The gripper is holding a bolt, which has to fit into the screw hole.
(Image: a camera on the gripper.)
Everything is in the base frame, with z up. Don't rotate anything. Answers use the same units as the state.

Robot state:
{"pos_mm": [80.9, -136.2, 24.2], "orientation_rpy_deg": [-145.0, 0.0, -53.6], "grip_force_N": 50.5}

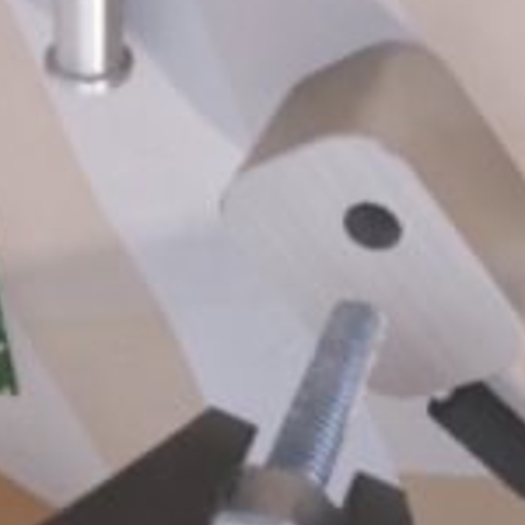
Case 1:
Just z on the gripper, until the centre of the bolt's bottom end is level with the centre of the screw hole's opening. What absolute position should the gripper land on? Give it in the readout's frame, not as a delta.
[80.9, -136.2, 5.2]
